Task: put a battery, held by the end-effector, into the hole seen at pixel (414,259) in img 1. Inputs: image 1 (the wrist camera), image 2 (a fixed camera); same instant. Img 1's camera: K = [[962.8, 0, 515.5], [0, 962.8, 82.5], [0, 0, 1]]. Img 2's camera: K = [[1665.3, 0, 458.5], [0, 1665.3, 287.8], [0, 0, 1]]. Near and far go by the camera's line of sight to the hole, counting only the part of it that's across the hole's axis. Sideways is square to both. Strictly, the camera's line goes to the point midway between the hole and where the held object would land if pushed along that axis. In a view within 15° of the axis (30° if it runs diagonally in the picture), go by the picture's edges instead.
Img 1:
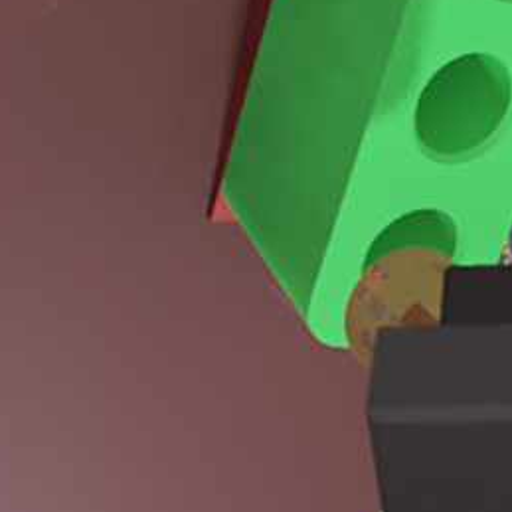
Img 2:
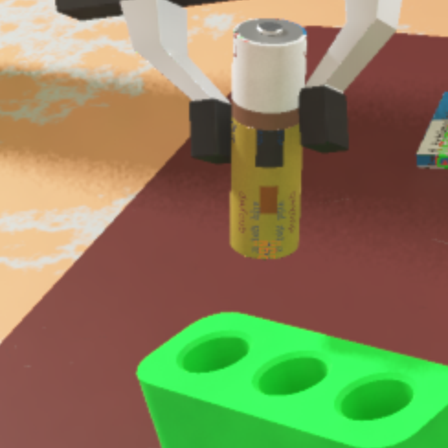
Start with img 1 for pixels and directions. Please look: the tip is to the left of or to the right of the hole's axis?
left
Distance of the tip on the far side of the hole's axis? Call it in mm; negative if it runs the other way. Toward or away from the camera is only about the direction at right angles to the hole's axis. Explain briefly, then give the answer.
Img 1: tip at (405, 308), hole at (414, 259)
Img 2: tip at (264, 243), hole at (214, 351)
Let g be the gap along the axis, d the offset away from img 1's camera, and s the offset to the right in img 1
s ≈ -6.7 mm
In img 1 it looks 4.9 mm out along the axis: 0.74 g + 0.67 d + 0.02 s = 4.9
In img 2 it looks 24.3 mm across the axis (right is positive): -1.0 d - 0.08 s = 24.3
Solving: g = 28.3 mm, d = -23.8 mm
Answer: -23.8
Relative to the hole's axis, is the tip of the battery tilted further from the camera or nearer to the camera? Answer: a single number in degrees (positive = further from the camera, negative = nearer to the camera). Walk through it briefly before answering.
Tip at (405, 308)
10 mm back along its center line: (432, 334)
If it were straight, that would be at (436, 348)
The difference has a component of 10.7 px nearer to the camera
At about 4.12 px/mm, that's 10.7 / 4.12 = 2.6 mm
Its rear end leans asin(2.6 / 10) = 15° that way, so its tip points further from the camera
Answer: 15
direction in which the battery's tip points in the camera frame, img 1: [-0.50, -0.20, 0.84]
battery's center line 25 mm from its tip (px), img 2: (266, 170)
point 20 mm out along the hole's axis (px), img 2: (197, 296)
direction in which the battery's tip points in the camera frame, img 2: [-0.08, 0.86, 0.51]
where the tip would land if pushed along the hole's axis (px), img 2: (286, 321)
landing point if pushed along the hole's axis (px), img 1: (329, 214)
